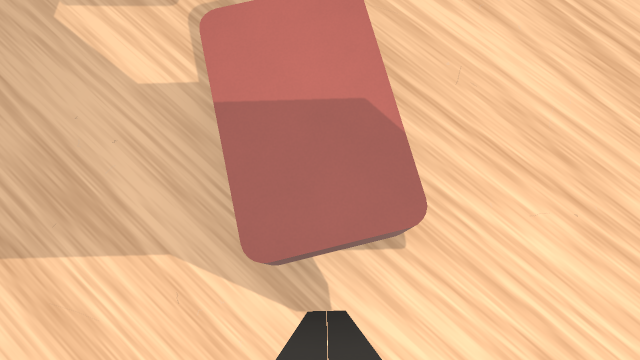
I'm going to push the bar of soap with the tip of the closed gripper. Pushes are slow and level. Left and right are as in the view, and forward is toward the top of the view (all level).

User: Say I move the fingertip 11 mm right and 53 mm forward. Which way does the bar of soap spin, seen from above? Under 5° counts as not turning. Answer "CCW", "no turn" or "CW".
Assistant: CCW
